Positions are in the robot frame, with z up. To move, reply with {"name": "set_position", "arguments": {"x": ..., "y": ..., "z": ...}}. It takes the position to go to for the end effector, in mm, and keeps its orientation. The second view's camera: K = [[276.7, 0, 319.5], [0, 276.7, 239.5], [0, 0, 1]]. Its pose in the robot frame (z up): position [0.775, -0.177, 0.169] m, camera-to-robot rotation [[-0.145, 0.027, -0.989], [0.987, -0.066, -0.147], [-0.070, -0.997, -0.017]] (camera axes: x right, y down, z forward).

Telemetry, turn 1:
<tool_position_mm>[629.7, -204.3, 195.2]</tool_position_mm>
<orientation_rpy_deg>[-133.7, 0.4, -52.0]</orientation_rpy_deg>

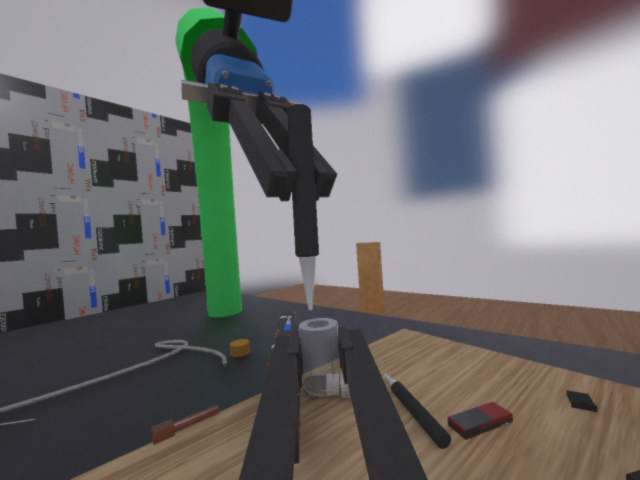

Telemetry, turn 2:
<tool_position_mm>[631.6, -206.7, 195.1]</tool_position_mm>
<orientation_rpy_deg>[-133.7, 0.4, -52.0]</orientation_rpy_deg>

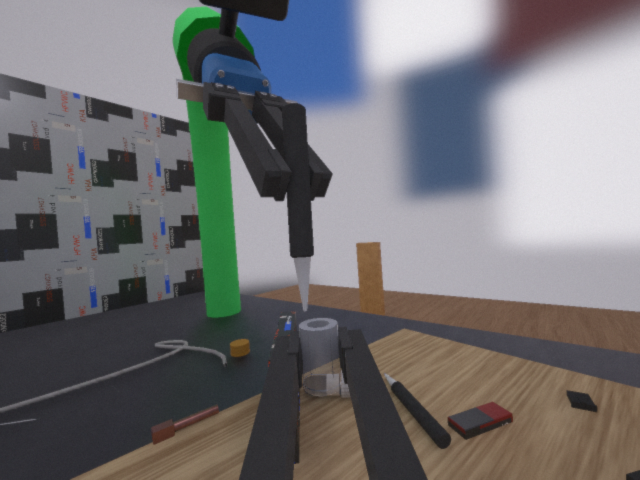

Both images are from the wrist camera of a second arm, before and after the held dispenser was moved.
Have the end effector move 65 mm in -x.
{"name": "set_position", "arguments": {"x": 566.6, "y": -206.7, "z": 195.1}}
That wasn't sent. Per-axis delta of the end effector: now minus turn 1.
[1.9, -2.4, -0.1]
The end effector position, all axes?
[631.6, -206.7, 195.1]
